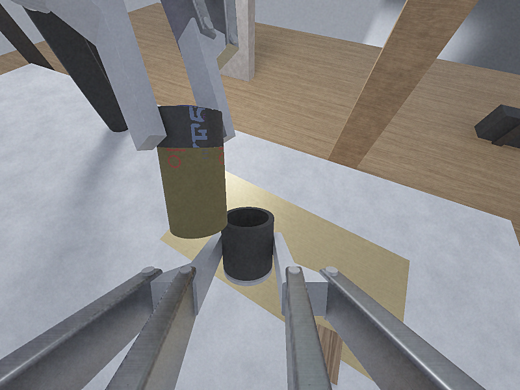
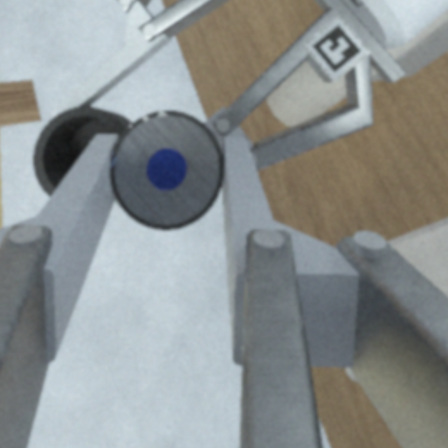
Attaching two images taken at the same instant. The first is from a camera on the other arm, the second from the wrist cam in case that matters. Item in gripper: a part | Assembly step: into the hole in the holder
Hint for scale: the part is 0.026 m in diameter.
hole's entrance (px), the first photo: (247, 216)
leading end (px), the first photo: (200, 224)
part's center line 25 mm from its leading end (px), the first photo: (194, 173)
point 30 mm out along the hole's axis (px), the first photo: (247, 168)
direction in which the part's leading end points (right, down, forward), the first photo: [-0.01, 0.95, 0.31]
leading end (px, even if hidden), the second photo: (178, 158)
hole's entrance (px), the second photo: (82, 155)
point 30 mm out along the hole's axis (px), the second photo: (55, 159)
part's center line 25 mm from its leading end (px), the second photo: (173, 162)
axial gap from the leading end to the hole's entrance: 7 mm
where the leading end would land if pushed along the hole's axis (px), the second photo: (179, 157)
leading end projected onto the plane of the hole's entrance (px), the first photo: (201, 238)
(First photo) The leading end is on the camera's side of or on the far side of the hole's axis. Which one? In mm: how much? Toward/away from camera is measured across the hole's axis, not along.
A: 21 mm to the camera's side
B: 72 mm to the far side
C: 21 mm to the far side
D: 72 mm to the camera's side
A
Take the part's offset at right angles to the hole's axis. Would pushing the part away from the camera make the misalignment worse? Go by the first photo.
No
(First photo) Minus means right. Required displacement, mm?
-25 mm
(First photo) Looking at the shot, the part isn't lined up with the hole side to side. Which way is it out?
Left
